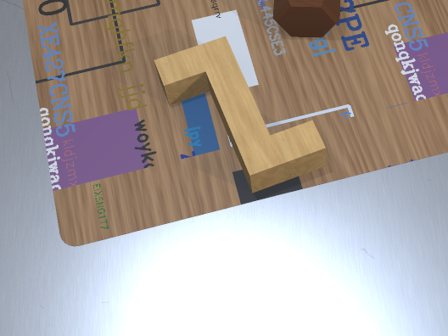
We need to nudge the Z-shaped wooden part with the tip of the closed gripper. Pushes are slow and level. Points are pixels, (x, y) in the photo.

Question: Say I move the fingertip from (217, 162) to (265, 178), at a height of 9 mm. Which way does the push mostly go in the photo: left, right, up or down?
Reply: right

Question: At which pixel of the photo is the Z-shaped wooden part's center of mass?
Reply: (238, 112)

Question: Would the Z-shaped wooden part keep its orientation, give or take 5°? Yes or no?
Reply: No
